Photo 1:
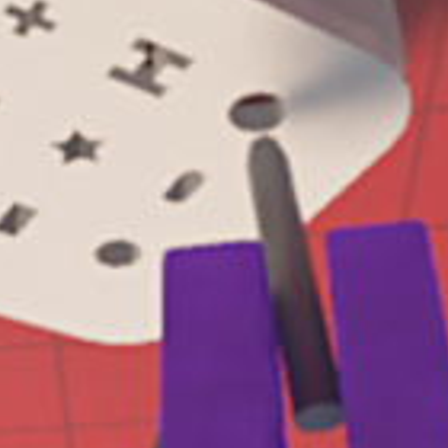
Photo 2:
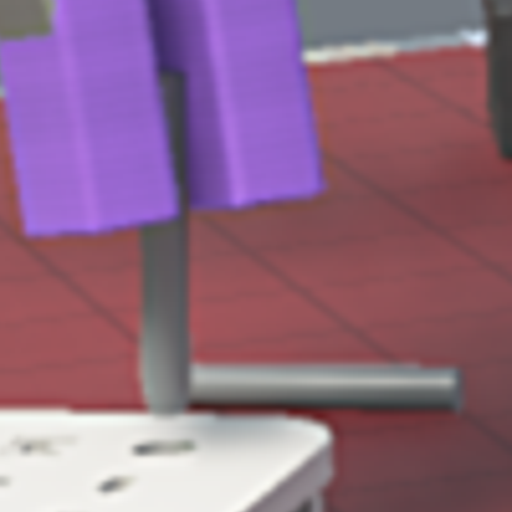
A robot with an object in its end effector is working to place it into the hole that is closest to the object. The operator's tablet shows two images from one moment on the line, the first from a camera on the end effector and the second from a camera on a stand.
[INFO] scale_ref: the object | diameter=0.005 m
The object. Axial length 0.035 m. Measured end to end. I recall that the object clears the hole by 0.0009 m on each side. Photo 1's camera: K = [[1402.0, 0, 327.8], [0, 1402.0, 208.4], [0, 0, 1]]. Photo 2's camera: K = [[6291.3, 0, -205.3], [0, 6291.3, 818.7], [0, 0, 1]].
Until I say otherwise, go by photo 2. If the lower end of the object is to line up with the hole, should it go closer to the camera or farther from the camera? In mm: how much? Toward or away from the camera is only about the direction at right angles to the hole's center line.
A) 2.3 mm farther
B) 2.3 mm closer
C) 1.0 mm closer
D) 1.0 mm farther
D
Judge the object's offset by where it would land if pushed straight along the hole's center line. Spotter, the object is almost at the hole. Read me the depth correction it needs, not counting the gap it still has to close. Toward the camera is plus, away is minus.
-1.0 mm
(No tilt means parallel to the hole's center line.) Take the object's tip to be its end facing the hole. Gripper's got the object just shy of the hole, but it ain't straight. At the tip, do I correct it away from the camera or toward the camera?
Away
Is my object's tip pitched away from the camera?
No.
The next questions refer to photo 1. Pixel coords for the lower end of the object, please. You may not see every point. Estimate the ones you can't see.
(263, 146)
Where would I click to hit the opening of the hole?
(257, 113)
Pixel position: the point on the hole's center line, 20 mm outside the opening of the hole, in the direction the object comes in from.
(275, 262)
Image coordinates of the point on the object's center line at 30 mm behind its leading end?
(312, 378)
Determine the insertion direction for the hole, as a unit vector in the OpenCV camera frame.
[-0.12, -0.78, 0.61]
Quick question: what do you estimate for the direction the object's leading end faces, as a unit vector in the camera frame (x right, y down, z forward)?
[-0.18, -0.75, 0.64]
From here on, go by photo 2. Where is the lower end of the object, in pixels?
(167, 413)
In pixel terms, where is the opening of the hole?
(163, 448)
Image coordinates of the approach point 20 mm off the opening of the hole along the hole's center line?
(151, 254)
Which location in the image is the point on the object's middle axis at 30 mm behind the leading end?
(161, 117)
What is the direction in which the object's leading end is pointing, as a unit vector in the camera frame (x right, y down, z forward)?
[0.03, 0.97, 0.24]
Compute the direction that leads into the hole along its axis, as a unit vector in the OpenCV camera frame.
[0.08, 0.95, 0.29]
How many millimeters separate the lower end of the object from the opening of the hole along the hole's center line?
3.8 mm
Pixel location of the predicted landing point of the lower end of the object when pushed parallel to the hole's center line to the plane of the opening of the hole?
(169, 450)
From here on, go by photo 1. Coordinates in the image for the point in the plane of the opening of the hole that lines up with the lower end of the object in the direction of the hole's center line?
(260, 119)
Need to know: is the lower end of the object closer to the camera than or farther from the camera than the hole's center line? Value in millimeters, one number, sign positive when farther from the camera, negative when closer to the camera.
+1.2
